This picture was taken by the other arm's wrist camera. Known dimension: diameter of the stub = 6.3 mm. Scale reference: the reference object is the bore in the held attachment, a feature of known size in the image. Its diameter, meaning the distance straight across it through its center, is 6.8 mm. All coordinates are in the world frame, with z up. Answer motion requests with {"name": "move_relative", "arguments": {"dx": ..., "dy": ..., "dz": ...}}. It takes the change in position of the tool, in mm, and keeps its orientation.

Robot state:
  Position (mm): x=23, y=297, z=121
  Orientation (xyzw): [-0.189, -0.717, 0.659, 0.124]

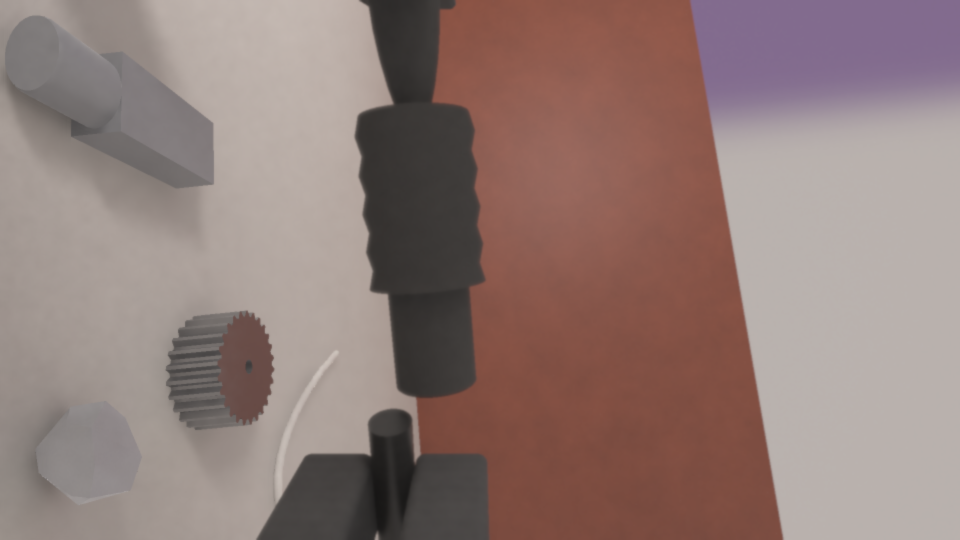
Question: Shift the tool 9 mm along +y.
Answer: {"name": "move_relative", "arguments": {"dx": 0, "dy": 9, "dz": 0}}
